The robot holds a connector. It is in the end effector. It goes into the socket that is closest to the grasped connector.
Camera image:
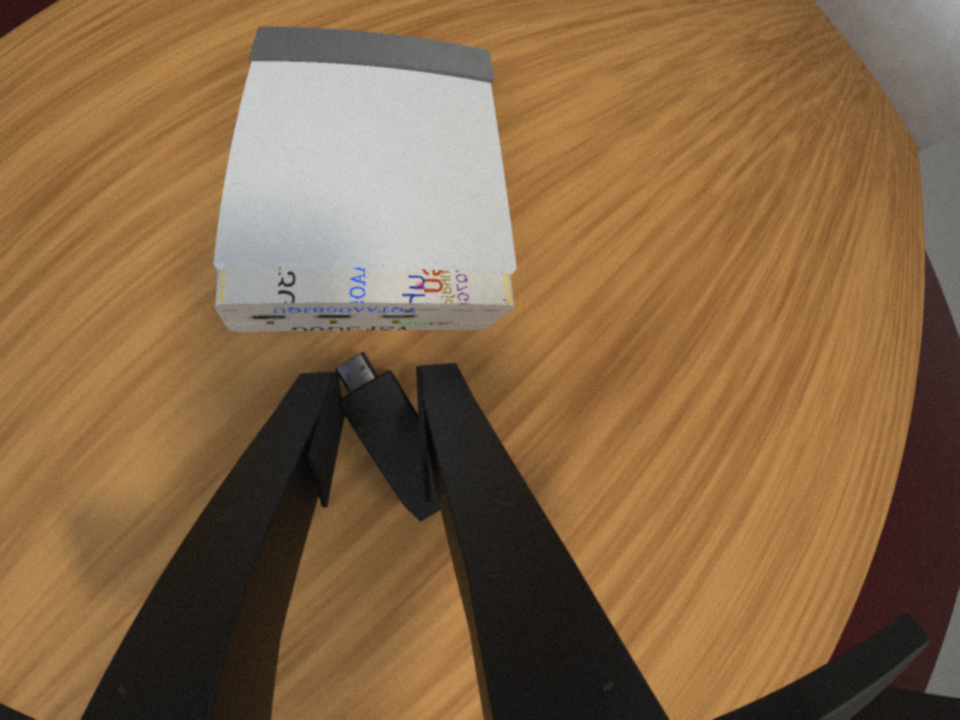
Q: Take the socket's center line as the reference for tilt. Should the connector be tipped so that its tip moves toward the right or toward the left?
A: Its tip should move toward the right.
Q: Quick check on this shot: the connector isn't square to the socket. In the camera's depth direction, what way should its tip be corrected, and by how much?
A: Away from the camera, 11°
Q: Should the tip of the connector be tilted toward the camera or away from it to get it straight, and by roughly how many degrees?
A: Away from the camera, 11°
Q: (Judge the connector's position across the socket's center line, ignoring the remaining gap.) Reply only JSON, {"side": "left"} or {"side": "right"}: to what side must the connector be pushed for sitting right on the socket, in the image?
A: {"side": "left"}
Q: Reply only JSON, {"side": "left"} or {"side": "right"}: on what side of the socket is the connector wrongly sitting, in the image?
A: {"side": "right"}
